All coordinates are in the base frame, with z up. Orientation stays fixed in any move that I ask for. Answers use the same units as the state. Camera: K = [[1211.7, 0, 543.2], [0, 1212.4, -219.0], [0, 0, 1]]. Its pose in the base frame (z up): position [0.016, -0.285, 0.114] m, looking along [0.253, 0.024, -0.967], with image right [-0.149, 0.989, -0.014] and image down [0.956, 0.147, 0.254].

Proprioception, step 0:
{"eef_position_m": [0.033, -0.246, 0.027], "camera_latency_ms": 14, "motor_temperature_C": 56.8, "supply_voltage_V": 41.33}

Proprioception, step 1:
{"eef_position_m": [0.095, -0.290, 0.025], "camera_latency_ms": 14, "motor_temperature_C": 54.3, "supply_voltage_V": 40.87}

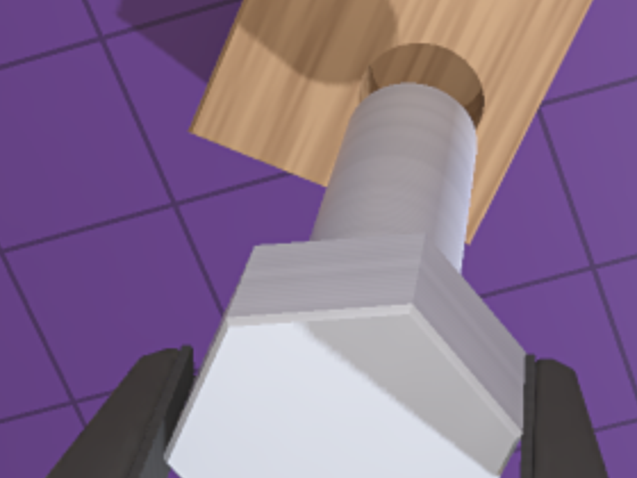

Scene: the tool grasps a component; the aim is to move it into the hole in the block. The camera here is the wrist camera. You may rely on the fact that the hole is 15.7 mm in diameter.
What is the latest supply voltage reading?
40.87 V
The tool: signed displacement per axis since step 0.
[0.062, -0.044, -0.002]
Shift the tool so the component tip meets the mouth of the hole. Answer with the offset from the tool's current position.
[0.000, 0.000, -0.010]
